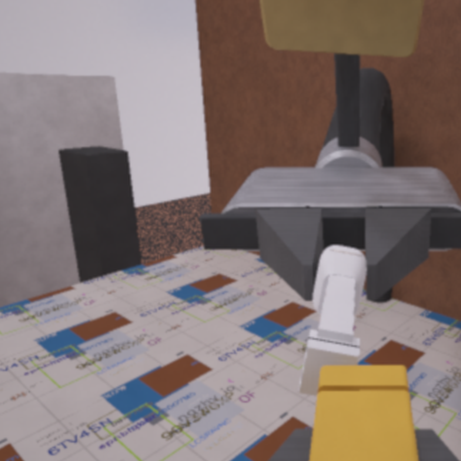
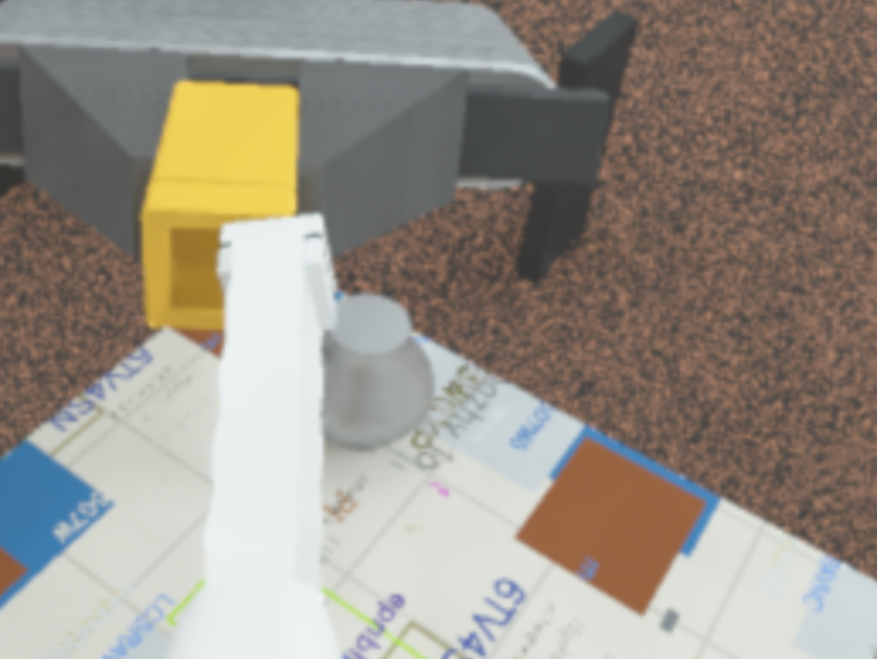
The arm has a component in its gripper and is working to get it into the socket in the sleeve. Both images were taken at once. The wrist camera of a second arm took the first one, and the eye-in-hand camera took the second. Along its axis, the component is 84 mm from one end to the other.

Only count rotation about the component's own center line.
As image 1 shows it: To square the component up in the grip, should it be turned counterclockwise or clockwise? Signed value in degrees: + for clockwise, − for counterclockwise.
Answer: -12
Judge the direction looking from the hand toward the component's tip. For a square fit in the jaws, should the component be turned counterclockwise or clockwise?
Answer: clockwise
